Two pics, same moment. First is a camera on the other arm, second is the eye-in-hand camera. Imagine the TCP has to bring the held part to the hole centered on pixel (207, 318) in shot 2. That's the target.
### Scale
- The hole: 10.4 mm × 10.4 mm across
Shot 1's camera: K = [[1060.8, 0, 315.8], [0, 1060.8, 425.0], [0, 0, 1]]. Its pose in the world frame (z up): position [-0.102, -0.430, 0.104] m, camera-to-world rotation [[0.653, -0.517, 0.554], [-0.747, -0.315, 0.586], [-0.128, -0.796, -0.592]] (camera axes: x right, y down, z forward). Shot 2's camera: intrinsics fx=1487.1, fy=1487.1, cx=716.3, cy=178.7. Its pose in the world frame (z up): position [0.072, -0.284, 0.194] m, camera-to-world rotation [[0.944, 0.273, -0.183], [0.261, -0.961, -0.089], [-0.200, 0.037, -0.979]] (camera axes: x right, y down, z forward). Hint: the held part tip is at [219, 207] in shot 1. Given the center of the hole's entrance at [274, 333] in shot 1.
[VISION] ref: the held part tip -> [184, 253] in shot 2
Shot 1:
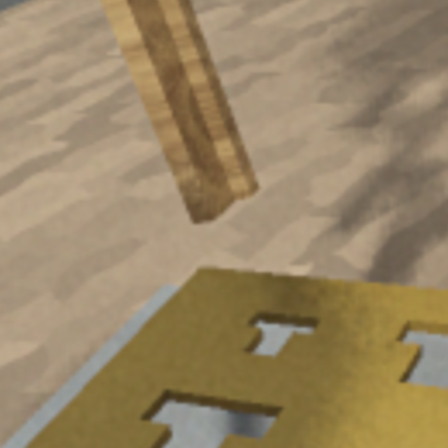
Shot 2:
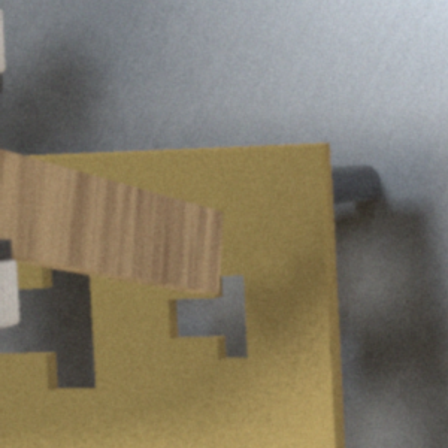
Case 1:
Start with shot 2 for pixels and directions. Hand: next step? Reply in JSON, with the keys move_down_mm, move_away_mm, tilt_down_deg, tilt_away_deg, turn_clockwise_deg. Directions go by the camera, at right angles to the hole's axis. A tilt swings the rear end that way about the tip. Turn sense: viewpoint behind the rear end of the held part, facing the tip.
{"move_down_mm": 8.0, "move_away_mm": 8.2, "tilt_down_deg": 12, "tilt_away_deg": 2, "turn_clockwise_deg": 0}
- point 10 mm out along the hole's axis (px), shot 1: [263, 271]
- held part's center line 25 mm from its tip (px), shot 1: [148, 30]
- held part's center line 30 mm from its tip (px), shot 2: [6, 214]
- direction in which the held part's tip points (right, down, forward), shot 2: [0.21, 0.17, 0.96]
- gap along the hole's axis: 0.0154 m
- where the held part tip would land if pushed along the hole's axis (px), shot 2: [253, 242]
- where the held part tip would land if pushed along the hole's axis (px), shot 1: [237, 303]

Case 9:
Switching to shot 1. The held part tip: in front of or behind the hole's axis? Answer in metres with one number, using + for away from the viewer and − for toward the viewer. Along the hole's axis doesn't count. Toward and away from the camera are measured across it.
0.0106

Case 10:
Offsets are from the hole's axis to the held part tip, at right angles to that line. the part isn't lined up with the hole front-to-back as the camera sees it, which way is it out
back, away from the camera
